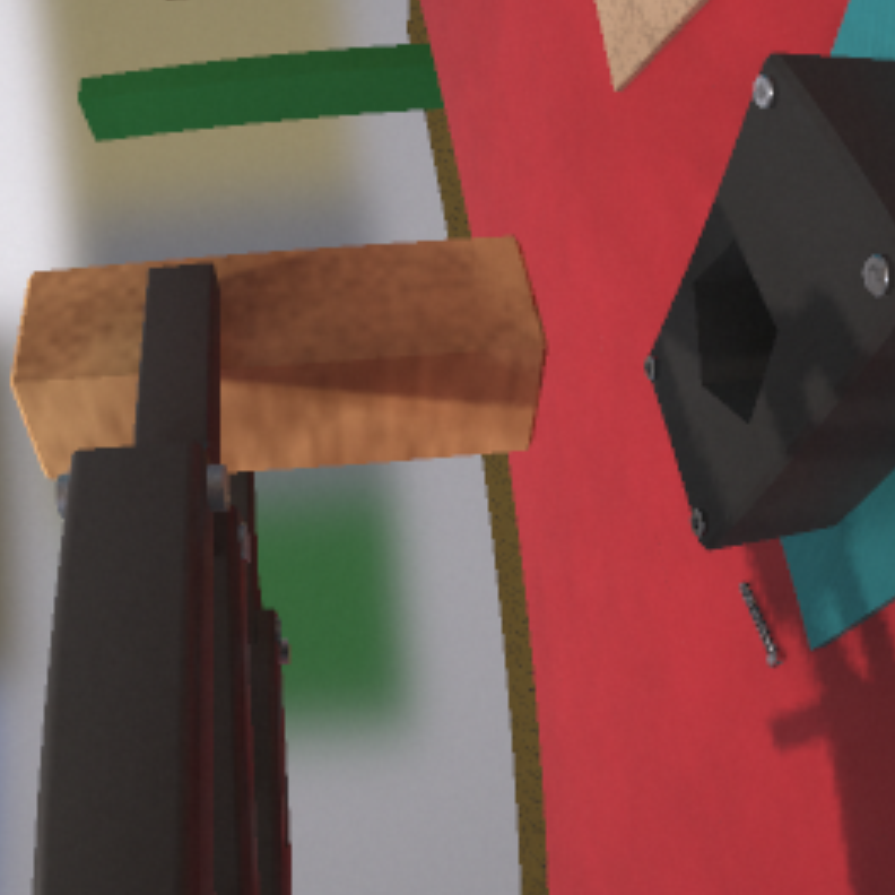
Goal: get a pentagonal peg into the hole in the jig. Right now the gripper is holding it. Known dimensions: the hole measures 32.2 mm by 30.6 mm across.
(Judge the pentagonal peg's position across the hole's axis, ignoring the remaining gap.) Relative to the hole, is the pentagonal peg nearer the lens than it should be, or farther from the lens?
Nearer
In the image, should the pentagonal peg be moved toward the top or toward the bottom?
Bottom
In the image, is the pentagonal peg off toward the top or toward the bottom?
Top
